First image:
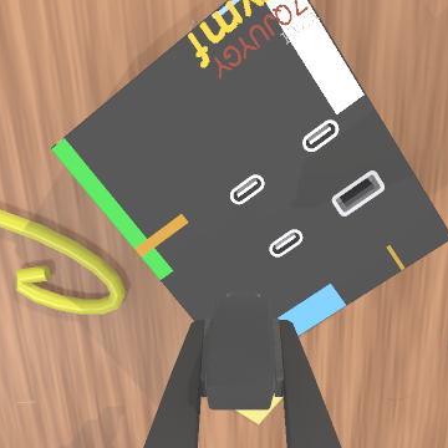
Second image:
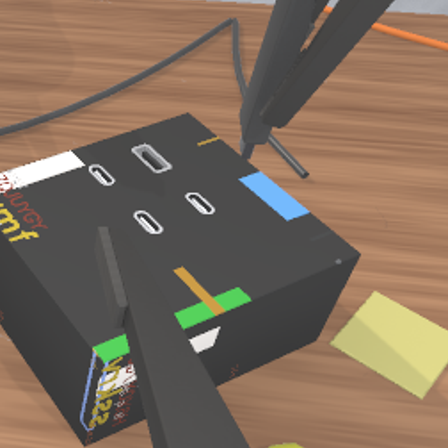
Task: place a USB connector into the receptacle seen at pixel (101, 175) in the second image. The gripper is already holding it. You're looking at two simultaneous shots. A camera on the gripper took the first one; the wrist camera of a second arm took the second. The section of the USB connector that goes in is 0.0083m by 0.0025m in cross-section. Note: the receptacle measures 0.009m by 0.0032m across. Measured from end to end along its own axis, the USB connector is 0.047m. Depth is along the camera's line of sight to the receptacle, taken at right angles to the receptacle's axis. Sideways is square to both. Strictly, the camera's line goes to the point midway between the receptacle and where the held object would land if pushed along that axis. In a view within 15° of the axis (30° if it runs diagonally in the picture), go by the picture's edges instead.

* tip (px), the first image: (243, 296)
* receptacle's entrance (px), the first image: (320, 136)
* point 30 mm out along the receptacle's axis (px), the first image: (335, 153)
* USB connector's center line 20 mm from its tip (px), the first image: (242, 331)
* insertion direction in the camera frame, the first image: [0.01, -0.42, 0.91]
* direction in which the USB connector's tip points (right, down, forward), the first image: [0.03, -0.43, 0.90]
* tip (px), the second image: (244, 150)
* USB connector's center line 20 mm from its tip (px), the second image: (266, 87)
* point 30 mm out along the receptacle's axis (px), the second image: (115, 95)
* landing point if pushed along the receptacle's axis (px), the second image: (217, 232)
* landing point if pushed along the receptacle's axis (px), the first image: (243, 257)

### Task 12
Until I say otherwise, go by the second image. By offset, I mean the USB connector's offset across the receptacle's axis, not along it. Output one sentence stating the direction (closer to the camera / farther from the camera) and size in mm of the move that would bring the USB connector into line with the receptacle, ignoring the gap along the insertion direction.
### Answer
Move it 15.0 mm farther from the camera.

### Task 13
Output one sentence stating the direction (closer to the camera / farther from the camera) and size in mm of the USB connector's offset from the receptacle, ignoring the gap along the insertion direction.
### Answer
The USB connector is 15.0 mm closer to the camera.

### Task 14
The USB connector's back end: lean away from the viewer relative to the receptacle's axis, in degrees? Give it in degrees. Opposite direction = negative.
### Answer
-1

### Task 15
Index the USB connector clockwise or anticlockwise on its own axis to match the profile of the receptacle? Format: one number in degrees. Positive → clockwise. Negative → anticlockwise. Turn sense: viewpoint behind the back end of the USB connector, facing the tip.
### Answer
-36

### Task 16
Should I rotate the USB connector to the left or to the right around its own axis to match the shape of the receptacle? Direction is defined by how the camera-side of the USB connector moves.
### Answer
right
